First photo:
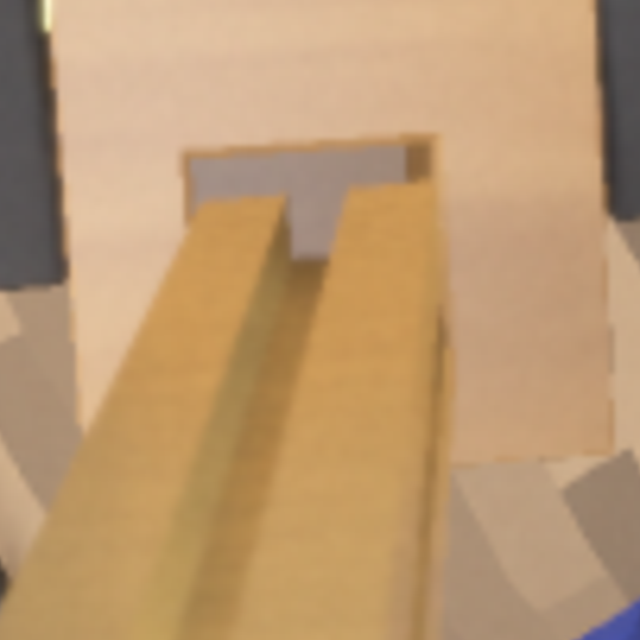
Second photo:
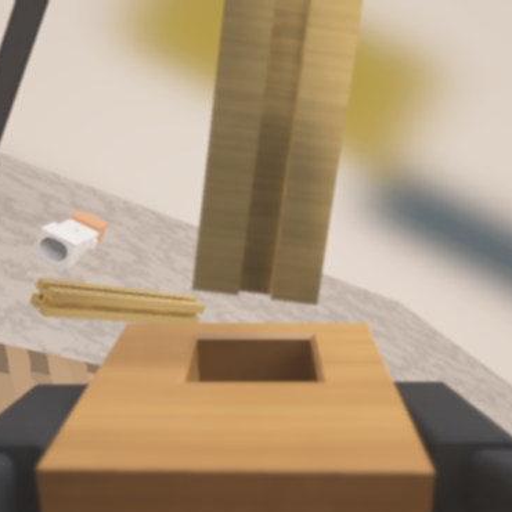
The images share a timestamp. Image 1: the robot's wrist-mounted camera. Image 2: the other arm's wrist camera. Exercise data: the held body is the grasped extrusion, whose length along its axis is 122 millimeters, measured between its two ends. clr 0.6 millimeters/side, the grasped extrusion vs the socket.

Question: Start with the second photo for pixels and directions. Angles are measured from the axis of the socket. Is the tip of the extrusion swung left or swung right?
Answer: It's swung left.
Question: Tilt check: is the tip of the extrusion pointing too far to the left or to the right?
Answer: left
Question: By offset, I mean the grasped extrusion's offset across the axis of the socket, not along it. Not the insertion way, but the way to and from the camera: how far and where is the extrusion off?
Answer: 1.7 mm too far from the camera
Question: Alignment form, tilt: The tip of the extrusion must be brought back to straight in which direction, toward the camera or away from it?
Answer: The tip must be brought back 9° away from the camera.
